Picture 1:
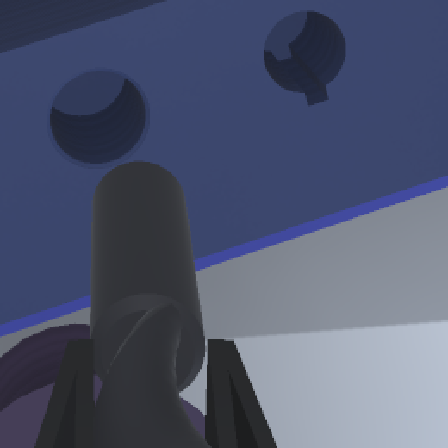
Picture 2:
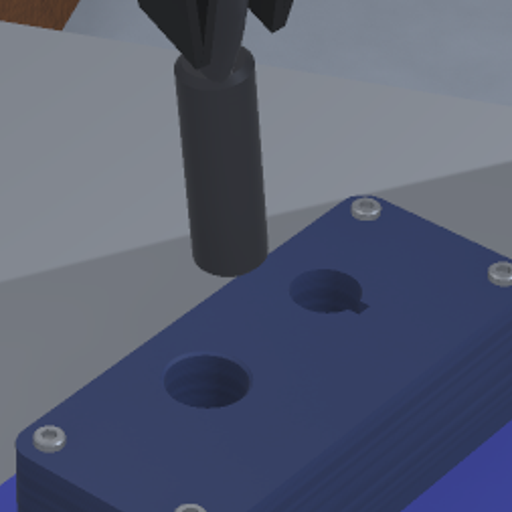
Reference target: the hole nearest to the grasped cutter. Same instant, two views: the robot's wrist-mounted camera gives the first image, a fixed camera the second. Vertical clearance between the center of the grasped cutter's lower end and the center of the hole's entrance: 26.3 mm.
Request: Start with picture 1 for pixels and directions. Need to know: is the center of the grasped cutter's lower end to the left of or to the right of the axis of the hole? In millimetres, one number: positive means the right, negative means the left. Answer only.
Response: 1.2

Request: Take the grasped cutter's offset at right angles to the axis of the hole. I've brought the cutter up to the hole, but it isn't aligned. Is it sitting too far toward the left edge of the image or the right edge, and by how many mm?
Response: The right edge, 1.2 mm

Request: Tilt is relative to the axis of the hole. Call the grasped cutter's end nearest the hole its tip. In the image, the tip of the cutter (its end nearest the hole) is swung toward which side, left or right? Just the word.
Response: right

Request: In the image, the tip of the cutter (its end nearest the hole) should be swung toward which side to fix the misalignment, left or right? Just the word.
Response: left

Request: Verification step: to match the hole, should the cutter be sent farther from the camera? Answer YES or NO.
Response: NO

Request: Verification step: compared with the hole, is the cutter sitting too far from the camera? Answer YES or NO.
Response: YES

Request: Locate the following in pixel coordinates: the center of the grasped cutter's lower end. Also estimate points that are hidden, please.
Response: (138, 202)

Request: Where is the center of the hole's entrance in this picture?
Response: (98, 118)

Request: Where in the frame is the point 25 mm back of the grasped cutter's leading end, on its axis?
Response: (143, 288)

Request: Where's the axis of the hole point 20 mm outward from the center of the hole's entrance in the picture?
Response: (116, 167)

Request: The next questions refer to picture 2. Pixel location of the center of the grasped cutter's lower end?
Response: (230, 257)

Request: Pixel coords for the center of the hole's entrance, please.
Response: (206, 379)

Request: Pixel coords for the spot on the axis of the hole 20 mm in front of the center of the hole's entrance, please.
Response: (210, 284)

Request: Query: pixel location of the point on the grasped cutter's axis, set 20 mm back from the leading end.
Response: (222, 161)

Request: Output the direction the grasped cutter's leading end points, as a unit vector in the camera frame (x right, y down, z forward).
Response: [0.11, 0.67, 0.73]

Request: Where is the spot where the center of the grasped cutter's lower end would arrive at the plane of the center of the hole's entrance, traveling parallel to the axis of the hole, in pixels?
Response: (225, 382)

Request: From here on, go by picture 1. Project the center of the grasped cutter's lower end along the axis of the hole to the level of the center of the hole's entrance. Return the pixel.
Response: (112, 134)
